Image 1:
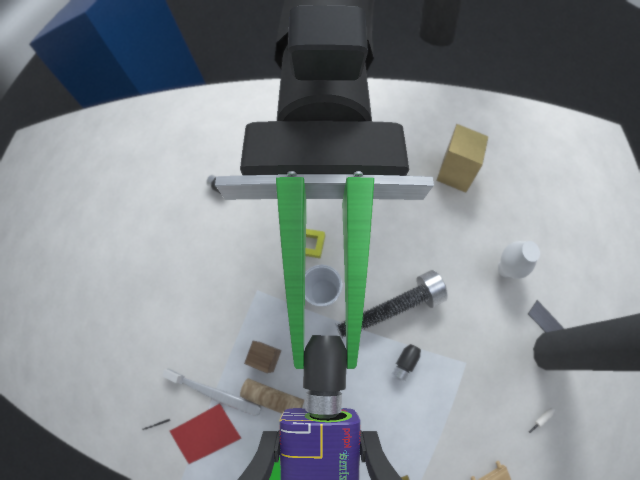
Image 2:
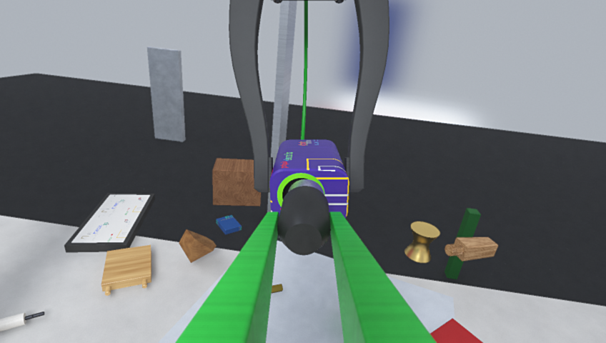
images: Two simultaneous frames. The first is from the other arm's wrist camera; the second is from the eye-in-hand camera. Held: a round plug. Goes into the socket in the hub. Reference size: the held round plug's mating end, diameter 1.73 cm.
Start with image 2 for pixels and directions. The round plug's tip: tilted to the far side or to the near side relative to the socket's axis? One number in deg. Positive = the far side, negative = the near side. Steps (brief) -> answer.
If it were straight, the round plug would be seen about 23° from end-on
It's seen about 24° from end-on
Its back end leans 24 - 23 = 1° to the far side, so its tip points to the near side
Answer: -1
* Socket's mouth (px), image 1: (328, 415)
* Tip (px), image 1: (323, 415)
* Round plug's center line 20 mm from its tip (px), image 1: (324, 375)
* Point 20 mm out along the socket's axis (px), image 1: (328, 376)
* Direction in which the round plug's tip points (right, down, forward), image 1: [-0.03, 0.95, -0.31]
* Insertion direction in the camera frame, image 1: [0.00, 0.96, -0.28]
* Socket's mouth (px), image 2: (301, 195)
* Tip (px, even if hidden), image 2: (306, 194)
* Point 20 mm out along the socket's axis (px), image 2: (300, 214)
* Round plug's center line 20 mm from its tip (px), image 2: (304, 213)
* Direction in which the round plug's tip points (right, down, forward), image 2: [0.03, -0.35, 0.94]
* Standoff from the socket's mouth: 0.4 mm
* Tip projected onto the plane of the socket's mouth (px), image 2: (306, 193)
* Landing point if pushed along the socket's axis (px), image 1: (323, 416)
